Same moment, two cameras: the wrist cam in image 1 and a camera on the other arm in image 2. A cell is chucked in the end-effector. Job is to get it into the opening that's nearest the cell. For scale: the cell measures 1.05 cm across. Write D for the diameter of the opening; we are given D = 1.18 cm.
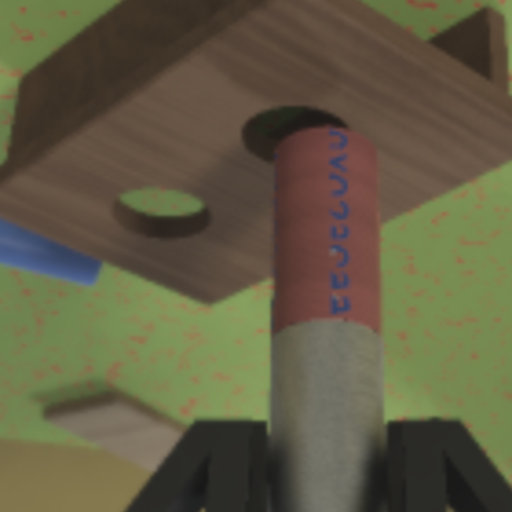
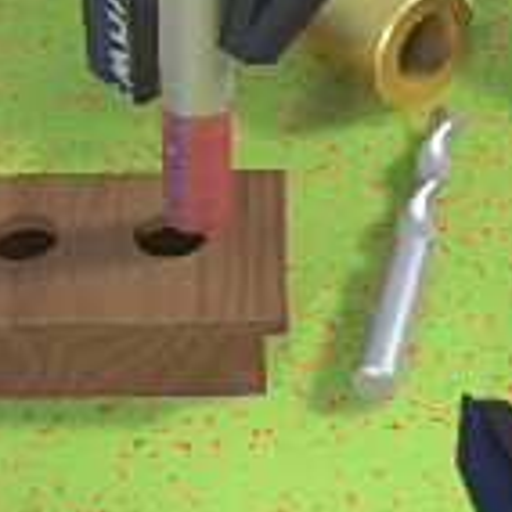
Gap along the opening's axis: 4.0 mm
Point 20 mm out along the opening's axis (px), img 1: (289, 309)
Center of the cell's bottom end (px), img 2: (197, 214)
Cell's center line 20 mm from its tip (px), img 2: (196, 106)
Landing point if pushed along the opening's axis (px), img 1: (326, 121)
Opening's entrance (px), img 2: (170, 234)
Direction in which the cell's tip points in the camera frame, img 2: [-0.02, 0.79, 0.61]
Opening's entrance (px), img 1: (296, 137)
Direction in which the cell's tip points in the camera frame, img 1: [0.04, -0.83, 0.56]
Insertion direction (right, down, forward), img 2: [0.03, 0.79, 0.61]
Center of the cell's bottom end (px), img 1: (325, 153)
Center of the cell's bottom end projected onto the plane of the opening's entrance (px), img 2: (198, 234)
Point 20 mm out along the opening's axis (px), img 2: (161, 129)
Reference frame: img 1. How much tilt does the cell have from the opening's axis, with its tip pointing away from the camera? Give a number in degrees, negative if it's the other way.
+2
